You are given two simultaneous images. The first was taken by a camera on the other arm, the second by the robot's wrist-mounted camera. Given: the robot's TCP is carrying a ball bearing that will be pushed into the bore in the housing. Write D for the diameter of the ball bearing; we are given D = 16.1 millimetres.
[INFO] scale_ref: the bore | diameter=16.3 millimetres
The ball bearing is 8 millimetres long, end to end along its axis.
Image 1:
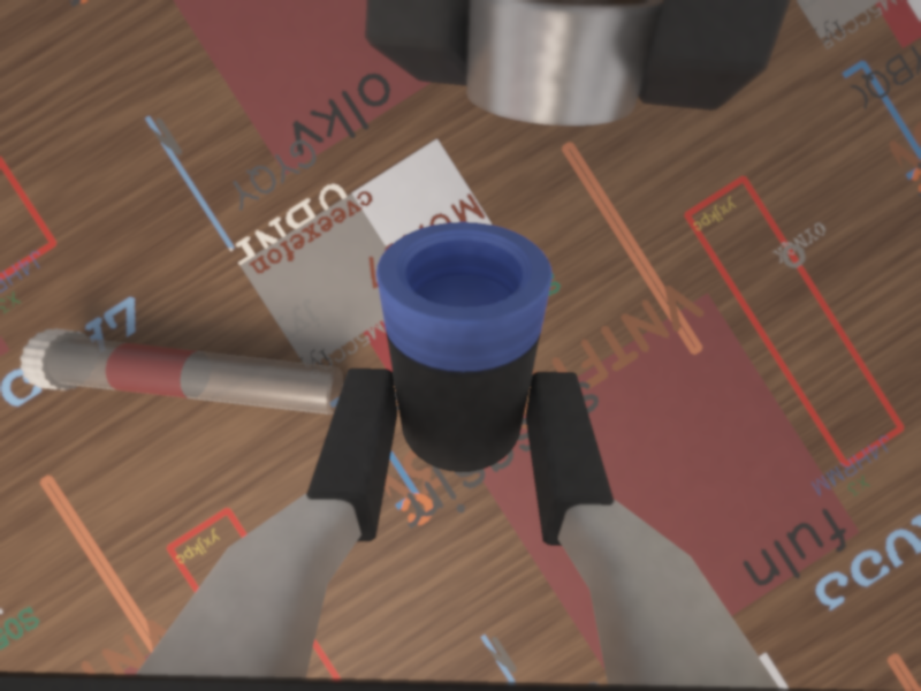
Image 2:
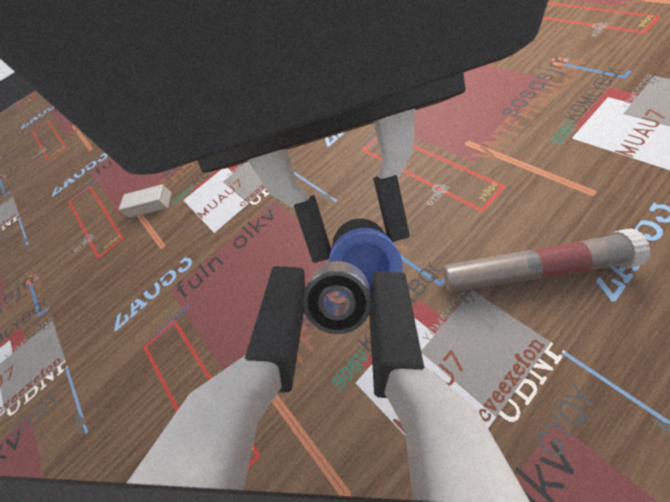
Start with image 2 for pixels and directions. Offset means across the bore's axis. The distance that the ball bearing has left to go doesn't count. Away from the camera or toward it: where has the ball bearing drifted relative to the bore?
Toward it
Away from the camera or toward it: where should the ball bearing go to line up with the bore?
Away from it
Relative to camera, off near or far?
Near
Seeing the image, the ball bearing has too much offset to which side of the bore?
The left
